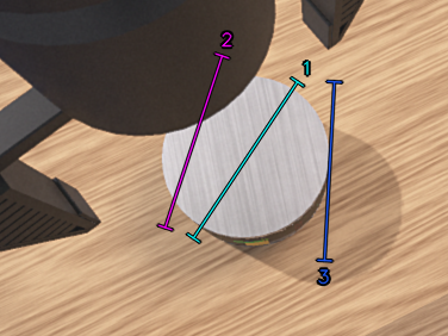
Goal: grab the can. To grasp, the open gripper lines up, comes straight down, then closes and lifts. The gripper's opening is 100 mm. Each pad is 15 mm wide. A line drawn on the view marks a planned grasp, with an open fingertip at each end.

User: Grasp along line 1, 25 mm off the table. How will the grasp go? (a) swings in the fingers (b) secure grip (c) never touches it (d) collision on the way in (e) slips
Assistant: b
